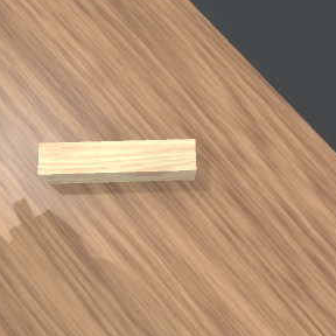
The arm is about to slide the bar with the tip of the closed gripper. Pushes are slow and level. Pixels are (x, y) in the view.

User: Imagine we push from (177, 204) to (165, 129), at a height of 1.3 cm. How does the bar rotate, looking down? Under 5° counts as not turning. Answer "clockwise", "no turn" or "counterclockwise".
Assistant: counterclockwise

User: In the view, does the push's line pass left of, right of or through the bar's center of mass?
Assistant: Right of it

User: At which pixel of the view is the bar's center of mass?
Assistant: (119, 162)

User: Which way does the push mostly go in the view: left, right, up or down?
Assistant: up
